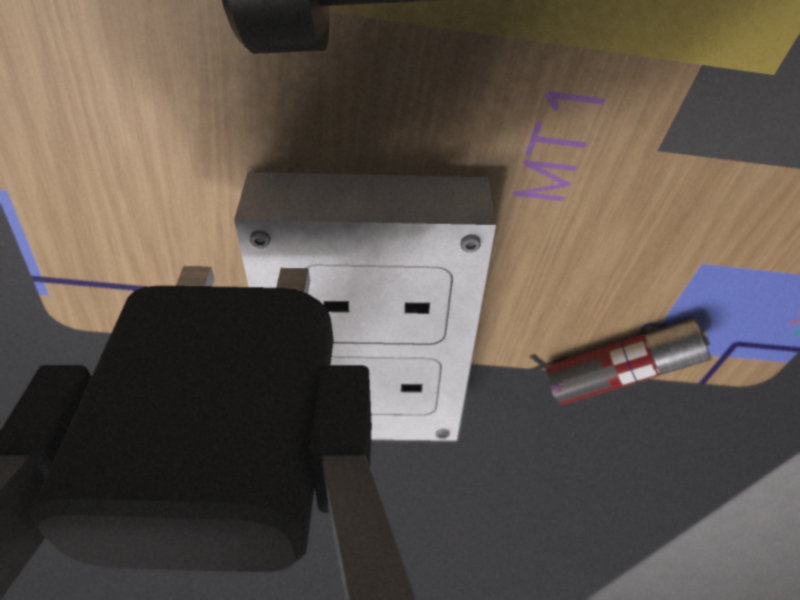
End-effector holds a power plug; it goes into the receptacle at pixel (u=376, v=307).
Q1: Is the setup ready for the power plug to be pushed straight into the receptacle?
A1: No. Move the power plug 33 mm to the right and 20 mm further from the camera. Then push it straight in.
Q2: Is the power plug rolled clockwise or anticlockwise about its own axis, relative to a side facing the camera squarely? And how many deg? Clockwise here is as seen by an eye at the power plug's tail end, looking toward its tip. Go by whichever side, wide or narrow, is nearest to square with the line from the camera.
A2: 21° anticlockwise
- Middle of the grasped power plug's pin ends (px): (247, 271)
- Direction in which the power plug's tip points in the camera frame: [0.03, -0.73, 0.68]
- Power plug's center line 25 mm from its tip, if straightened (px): (226, 359)
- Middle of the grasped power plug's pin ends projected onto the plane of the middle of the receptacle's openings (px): (256, 235)
